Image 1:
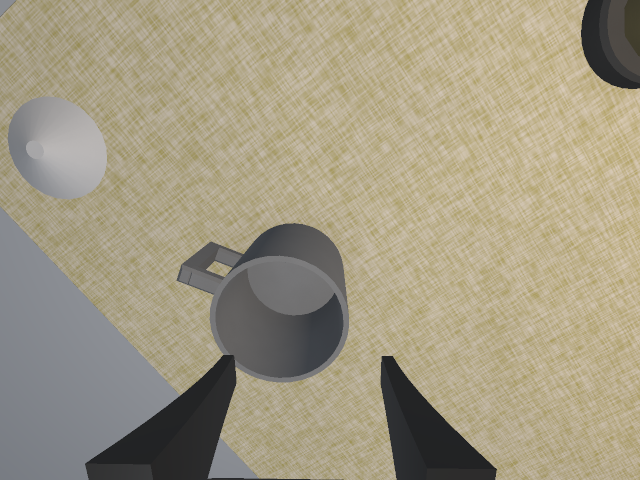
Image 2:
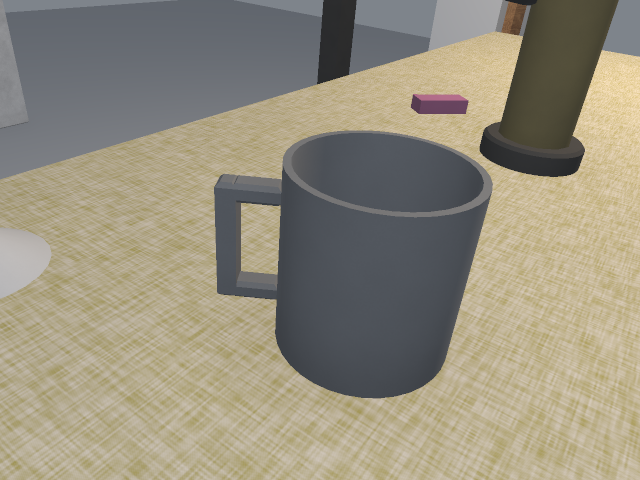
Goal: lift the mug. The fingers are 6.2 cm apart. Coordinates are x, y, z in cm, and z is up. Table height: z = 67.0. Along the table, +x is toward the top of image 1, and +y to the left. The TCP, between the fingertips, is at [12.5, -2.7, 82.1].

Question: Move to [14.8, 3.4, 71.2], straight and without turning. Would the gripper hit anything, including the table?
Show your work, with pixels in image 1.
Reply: Path of the gripper's tip: [307, 368] to [233, 246]
Height above the table: 15.1 cm to 4.2 cm
After 7.3 cm, a finger hits the mug at [314, 272].
Answer: Yes

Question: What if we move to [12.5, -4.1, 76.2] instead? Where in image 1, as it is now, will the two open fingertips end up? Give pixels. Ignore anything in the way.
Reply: [284, 307] and [390, 307]

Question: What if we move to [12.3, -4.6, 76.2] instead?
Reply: [294, 310] and [399, 310]
